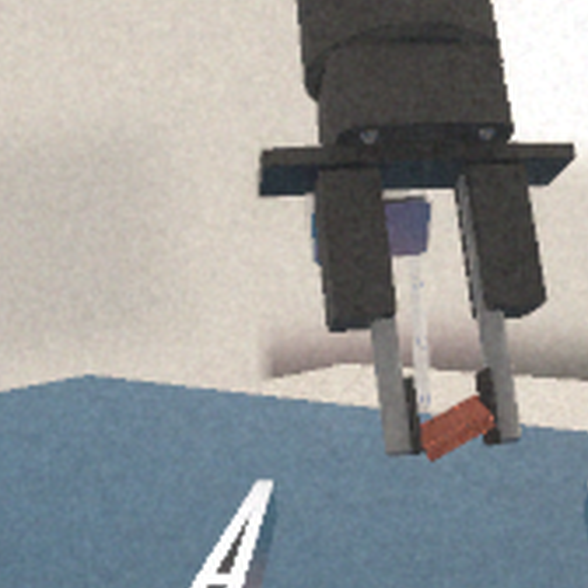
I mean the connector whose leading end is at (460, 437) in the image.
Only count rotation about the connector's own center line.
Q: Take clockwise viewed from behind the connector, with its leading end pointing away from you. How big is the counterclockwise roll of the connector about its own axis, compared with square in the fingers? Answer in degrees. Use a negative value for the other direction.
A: -24.9
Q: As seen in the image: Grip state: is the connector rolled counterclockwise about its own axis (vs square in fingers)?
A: yes
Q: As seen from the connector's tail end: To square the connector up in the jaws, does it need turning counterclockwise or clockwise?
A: counterclockwise
